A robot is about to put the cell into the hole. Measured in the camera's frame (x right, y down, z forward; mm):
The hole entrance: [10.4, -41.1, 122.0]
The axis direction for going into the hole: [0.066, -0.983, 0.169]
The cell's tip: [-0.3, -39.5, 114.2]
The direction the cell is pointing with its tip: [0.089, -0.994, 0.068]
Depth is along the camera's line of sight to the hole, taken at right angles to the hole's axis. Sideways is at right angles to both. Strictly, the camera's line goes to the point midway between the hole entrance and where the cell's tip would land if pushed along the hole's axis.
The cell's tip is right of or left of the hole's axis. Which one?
Left
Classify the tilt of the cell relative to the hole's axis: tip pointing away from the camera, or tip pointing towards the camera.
Towards
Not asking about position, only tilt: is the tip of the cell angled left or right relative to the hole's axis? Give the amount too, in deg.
Right, 1 degree
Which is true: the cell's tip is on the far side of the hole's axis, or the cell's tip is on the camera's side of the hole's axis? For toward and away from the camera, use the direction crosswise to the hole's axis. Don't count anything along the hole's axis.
Camera's side
